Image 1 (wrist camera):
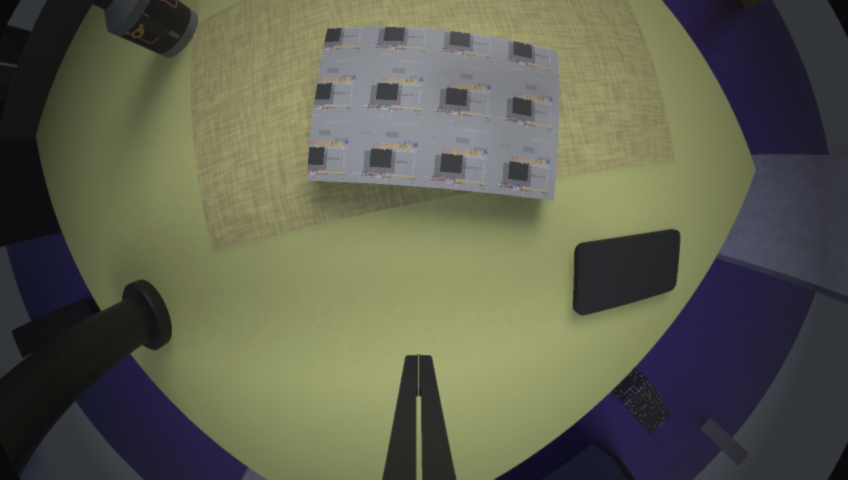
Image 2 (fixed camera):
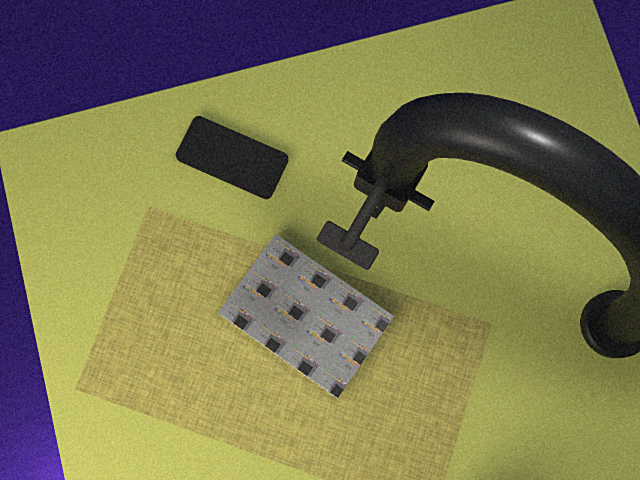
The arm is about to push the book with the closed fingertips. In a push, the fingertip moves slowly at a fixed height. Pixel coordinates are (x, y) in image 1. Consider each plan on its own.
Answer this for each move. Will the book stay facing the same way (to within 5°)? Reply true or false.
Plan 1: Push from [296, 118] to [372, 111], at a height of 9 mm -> true
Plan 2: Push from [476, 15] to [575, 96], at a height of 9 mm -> false
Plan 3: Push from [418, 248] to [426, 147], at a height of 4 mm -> true
